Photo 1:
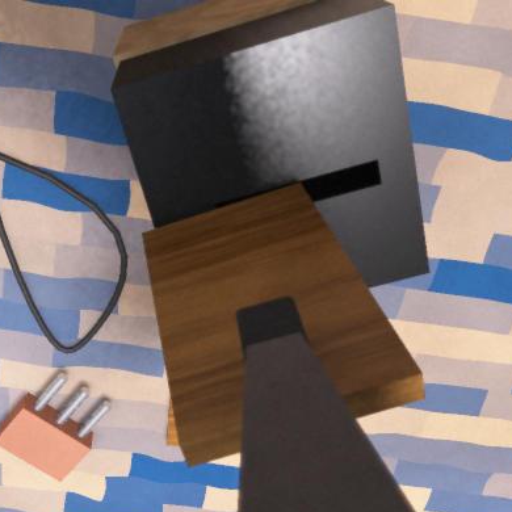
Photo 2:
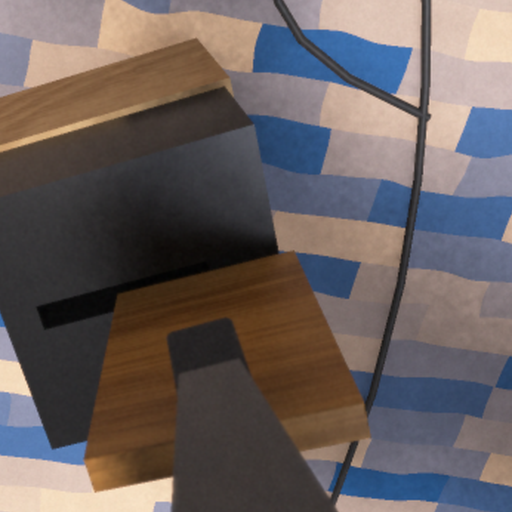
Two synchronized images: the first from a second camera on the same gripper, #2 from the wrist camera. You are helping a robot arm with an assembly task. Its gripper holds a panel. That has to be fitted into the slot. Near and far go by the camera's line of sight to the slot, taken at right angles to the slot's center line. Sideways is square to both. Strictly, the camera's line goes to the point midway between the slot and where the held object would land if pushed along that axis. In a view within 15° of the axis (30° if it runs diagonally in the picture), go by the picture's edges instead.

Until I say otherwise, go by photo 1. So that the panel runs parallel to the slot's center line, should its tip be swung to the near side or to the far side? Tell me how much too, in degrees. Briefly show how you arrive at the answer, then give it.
Tip at (222,217)
30 mm back along its center line: (247,281)
If it were straight, that would be at (232,269)
The difference has a component of 17.1 px to the far side
At about 4.35 px/mm, that's 17.1 / 4.35 = 3.9 mm
Its tail end leans asin(3.9 / 30) = 7° that way, so its tip points to the near side
Answer: Far side, 7°
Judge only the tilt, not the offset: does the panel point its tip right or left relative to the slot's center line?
Left
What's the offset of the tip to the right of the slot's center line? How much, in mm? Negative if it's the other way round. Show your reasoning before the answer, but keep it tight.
Tip at (222,217), slot at (297,194)
Gap along the axis ≈ 3.8 mm
Pushed straight in, it lands at (221,212)
Its miss has a component of 77.2 px left
Scale that way ≈ 4.14 px/mm
Offset = 77.2 / 4.14 = 18.6 mm
Answer: -18.6
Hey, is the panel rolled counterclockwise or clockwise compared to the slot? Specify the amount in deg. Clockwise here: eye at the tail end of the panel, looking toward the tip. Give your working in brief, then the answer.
Across its tip, its midline runs from (145,242) to (302,192)
Matched to the slot, that would run from (144,241) to (302,193)
So it's rolled about 1° counterclockwise
Answer: Counterclockwise, 1°
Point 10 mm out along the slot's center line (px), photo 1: (304,208)
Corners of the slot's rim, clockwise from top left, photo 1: (213,204), (377,159), (381,184), (220,227)
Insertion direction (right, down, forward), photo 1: [0.00, -0.47, 0.88]
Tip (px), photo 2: (206,284)
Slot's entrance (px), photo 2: (124,296)
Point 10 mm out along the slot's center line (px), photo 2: (126,315)
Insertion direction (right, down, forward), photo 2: [0.00, -0.47, 0.88]
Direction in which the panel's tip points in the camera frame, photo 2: [0.11, -0.38, 0.92]
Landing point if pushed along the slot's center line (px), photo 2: (204,277)
